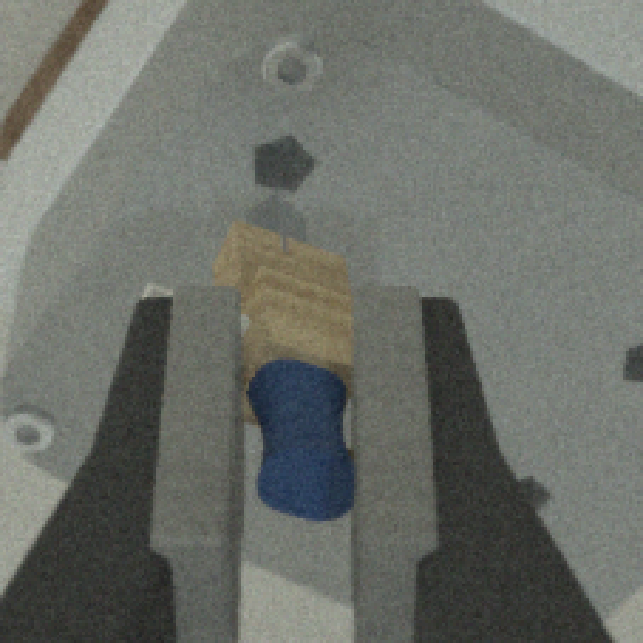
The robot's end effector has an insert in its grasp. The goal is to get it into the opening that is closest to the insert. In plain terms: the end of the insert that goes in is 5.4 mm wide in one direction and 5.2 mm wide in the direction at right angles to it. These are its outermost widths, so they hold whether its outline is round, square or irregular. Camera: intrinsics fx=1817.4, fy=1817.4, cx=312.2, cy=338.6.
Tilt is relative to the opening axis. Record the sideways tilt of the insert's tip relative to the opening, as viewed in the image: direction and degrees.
Left, 4°
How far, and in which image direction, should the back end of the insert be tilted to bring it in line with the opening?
4° to the left
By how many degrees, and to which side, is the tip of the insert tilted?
4° to the left
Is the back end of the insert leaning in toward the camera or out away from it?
toward
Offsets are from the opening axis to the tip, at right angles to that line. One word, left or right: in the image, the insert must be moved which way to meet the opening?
right
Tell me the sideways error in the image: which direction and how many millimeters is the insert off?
Left, 1 mm
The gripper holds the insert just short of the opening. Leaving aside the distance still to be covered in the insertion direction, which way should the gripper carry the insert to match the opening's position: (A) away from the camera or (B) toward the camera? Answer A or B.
B
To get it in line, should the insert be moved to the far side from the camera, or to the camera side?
To the camera side, 2 mm.
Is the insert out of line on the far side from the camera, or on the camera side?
On the far side from the camera, 2 mm.
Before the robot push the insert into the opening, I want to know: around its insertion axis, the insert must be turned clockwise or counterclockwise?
Clockwise
